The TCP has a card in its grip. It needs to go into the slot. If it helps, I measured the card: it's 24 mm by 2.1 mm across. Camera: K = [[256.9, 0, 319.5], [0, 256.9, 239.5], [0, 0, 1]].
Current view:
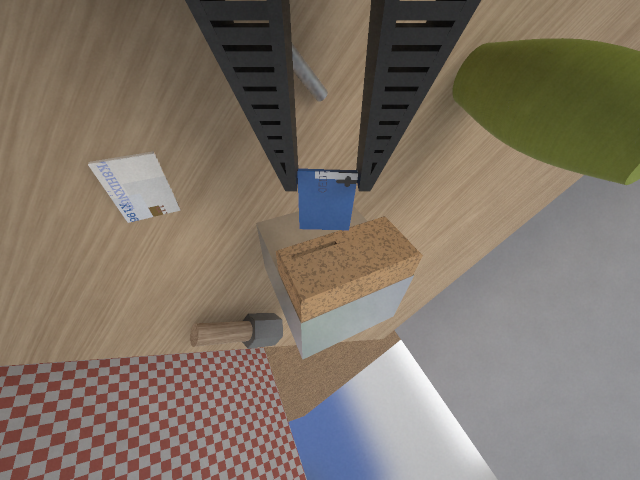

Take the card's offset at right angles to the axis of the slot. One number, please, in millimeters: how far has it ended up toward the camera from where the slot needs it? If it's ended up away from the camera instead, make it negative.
-6 mm

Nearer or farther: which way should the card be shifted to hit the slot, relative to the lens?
Nearer

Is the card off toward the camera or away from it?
away

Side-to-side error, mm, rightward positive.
4 mm

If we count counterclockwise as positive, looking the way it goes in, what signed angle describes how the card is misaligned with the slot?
-26°

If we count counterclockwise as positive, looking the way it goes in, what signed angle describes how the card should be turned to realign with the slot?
26°
